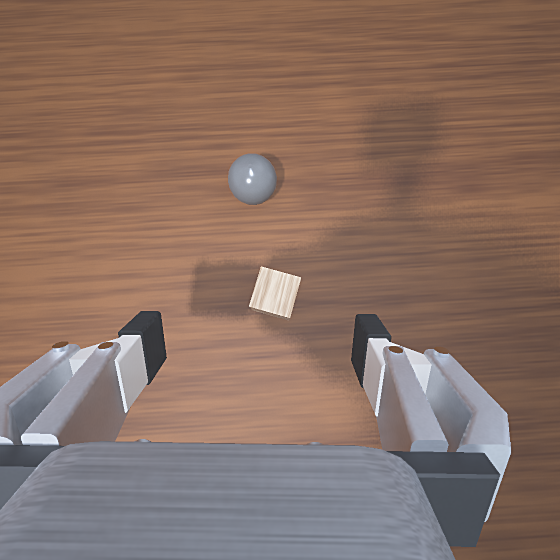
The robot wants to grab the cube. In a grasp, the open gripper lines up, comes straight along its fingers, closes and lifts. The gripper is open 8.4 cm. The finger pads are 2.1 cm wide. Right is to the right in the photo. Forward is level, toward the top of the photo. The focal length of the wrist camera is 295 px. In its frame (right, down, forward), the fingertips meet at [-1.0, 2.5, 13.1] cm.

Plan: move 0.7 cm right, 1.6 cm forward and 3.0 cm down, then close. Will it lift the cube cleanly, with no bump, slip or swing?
No.
